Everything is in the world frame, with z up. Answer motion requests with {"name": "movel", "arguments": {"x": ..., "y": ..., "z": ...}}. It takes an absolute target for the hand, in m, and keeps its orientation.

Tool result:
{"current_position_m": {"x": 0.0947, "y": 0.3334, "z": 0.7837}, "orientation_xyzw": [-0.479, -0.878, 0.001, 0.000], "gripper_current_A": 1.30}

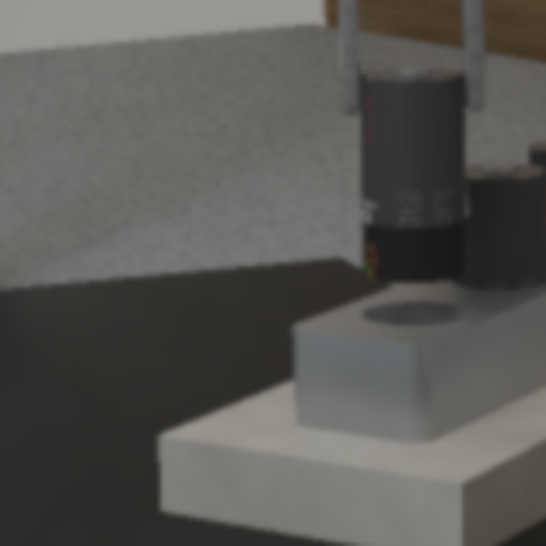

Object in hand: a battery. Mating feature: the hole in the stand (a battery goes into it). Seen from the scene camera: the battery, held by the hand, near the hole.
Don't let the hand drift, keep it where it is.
{"name": "movel", "arguments": {"x": 0.0947, "y": 0.3334, "z": 0.7837}}
